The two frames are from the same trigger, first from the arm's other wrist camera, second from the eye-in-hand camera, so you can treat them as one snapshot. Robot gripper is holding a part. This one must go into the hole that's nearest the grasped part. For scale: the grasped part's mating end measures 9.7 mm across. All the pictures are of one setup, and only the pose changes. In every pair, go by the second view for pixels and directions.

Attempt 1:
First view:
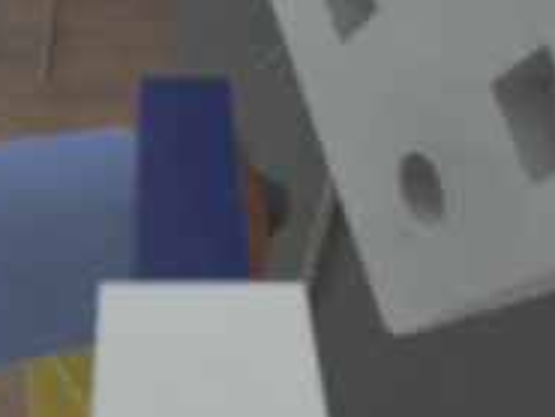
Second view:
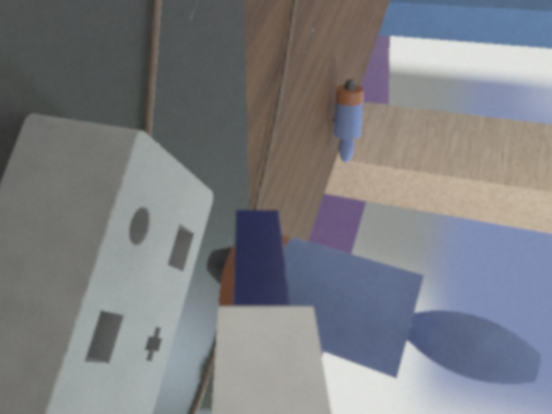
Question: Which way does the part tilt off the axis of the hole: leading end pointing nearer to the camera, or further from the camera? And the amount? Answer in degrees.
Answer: 2° nearer

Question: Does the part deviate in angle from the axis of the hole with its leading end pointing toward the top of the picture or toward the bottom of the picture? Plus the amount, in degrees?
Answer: 5° up

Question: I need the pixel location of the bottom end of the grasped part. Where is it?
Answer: (211, 260)

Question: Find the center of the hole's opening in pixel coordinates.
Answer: (140, 226)

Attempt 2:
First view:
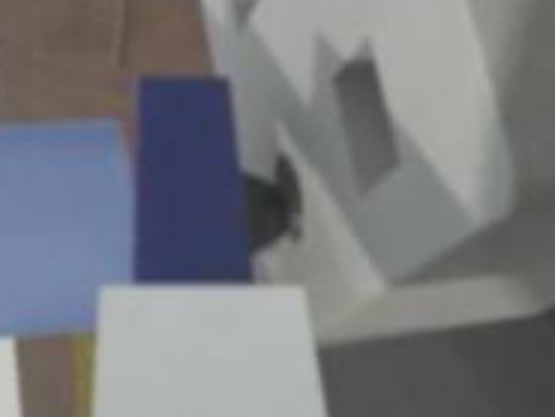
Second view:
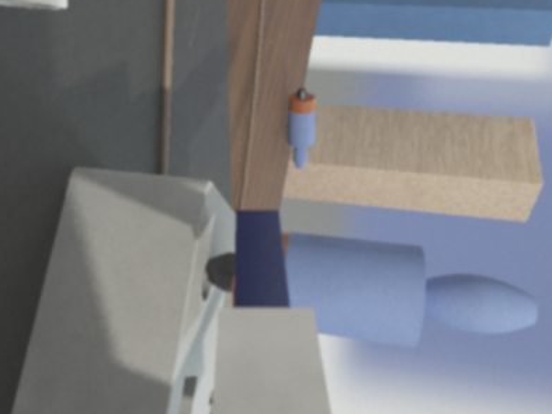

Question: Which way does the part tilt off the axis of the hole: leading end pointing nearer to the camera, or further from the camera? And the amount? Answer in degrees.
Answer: 4° nearer

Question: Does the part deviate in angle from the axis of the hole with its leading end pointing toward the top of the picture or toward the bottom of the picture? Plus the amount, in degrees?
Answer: 0°

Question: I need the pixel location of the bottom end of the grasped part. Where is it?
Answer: (209, 269)

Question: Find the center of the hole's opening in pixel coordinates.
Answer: (207, 279)

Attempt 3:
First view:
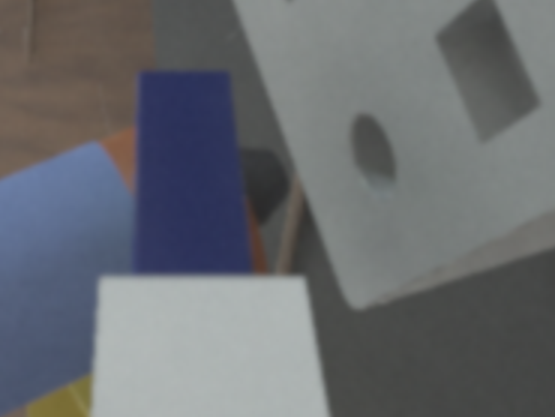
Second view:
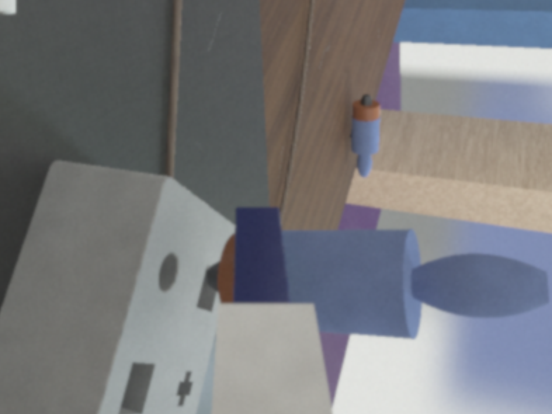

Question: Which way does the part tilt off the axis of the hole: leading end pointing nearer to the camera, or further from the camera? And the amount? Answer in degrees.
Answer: 6° further

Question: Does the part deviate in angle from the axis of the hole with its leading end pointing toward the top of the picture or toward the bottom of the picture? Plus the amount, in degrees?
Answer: 9° down

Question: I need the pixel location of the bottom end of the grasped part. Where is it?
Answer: (212, 276)

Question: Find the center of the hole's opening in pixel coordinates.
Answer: (169, 272)
